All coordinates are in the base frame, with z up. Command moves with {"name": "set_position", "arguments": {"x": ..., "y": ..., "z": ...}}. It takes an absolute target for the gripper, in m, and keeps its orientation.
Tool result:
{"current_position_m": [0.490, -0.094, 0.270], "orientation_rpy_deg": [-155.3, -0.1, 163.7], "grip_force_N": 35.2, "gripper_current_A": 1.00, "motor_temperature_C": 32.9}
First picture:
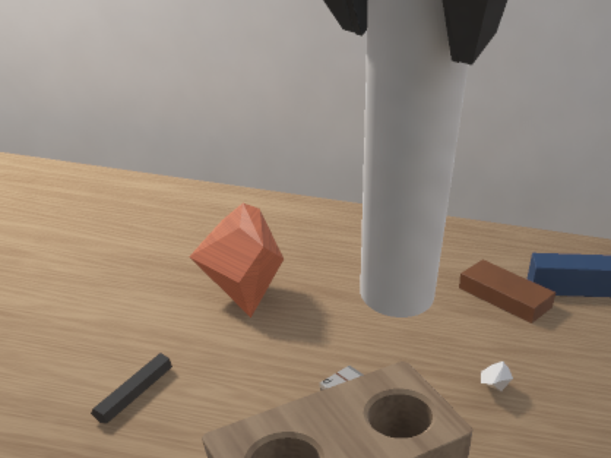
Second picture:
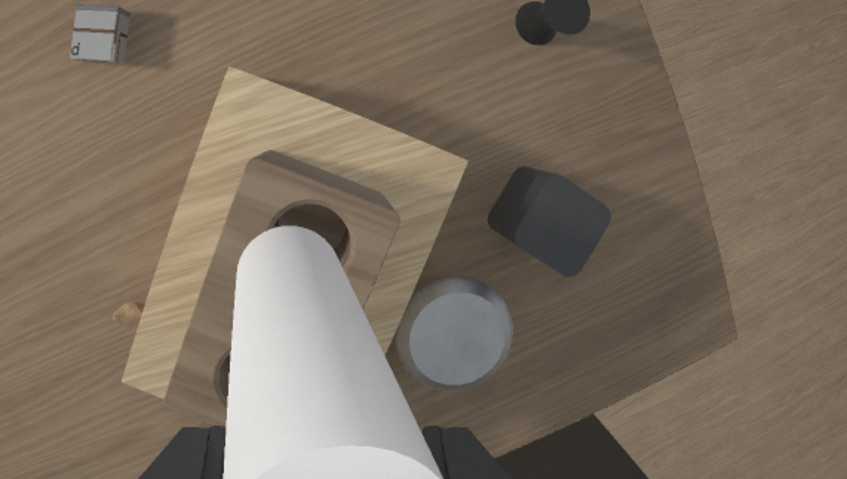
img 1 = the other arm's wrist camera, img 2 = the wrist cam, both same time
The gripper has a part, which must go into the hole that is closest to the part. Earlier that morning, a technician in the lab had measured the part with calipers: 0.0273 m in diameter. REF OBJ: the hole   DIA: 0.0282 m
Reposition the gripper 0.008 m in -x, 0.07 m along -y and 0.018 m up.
{"name": "set_position", "arguments": {"x": 0.482, "y": -0.164, "z": 0.288}}
